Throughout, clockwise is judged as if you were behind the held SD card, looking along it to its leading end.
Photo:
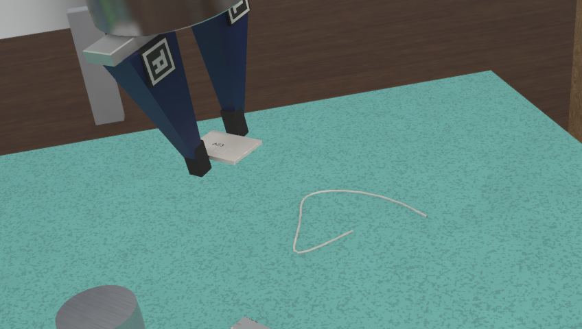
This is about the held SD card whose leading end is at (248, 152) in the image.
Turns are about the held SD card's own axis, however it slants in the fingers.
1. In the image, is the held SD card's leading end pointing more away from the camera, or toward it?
toward
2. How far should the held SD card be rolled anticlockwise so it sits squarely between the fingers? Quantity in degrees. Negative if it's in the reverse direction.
-8.7
